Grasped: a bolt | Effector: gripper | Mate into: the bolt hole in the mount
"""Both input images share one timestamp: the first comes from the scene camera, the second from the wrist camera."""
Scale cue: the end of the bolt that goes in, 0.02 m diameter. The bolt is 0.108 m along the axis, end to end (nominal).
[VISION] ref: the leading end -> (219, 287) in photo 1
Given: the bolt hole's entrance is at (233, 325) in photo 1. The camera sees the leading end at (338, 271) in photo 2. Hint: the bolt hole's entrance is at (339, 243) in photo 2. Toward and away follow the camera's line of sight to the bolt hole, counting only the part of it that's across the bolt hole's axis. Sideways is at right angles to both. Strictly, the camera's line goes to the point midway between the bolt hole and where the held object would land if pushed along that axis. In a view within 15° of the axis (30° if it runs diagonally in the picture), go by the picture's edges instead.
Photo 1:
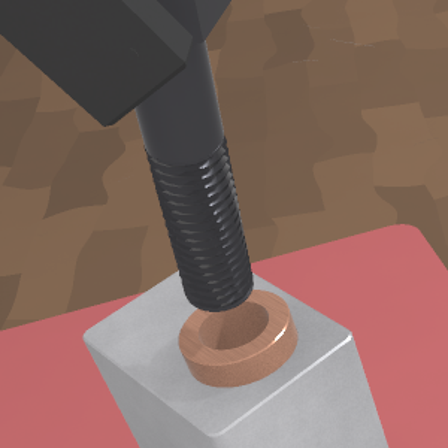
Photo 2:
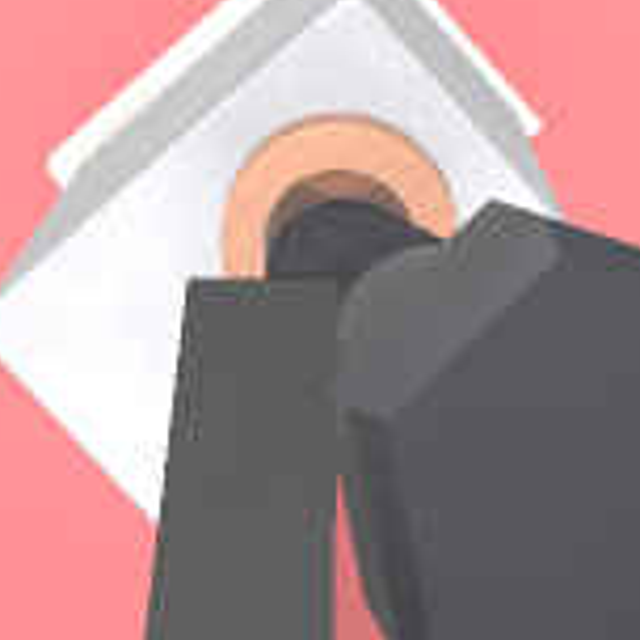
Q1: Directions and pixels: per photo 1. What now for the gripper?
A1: Swing the bolt's back end 6° to the left and 12° further from the camera, pivoting on its leading end. Then push it straight in.
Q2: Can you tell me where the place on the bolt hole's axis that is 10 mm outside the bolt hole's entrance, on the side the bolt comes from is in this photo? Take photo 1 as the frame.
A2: (222, 298)
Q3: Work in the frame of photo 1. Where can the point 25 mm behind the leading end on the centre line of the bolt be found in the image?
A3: (204, 224)
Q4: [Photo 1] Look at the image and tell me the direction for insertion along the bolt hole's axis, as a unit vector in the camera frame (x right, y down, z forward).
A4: [0.17, 0.73, 0.66]
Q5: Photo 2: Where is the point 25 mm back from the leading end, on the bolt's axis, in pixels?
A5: (374, 300)
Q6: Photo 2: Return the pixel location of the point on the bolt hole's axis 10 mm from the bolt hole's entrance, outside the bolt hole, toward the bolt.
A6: (338, 264)
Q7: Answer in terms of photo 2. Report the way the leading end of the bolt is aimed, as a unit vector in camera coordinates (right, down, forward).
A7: [-0.14, -0.01, 0.99]
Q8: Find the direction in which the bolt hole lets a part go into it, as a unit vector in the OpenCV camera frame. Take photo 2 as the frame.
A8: [0.03, -0.18, 0.98]
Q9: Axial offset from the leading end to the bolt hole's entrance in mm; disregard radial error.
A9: 14 mm
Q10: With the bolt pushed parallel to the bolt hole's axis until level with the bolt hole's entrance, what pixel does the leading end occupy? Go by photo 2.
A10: (339, 240)
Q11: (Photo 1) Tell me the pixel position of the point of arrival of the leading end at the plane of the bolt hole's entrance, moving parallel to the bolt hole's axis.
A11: (234, 325)
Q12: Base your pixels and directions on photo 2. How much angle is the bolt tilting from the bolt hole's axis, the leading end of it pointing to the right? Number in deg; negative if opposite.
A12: -10
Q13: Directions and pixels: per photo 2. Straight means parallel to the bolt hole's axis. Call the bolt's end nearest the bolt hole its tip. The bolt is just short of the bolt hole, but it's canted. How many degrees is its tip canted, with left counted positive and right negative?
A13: +10°
